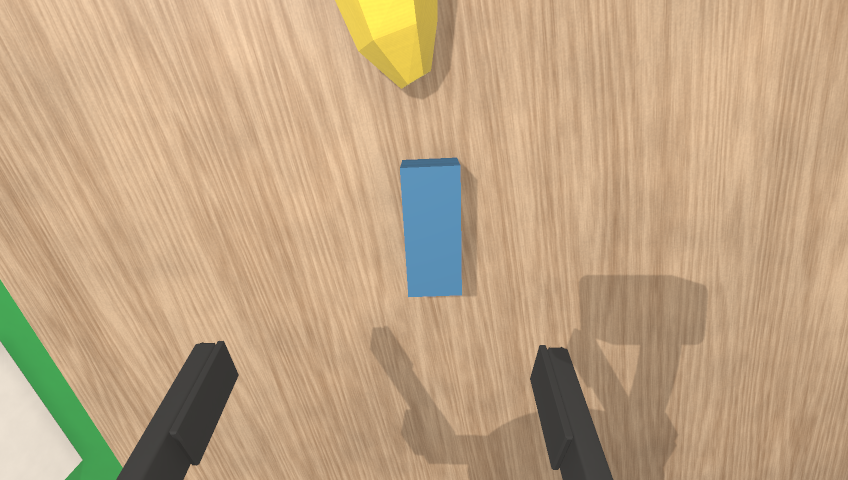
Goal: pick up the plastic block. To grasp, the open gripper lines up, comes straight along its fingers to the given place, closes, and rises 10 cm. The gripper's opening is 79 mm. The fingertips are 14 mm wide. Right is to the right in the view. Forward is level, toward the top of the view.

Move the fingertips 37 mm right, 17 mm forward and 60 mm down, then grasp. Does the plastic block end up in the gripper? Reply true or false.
true

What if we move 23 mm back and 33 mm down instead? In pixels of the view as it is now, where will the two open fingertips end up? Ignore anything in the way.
(285, 351) and (504, 354)

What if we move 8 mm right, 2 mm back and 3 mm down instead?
(267, 354) and (559, 358)
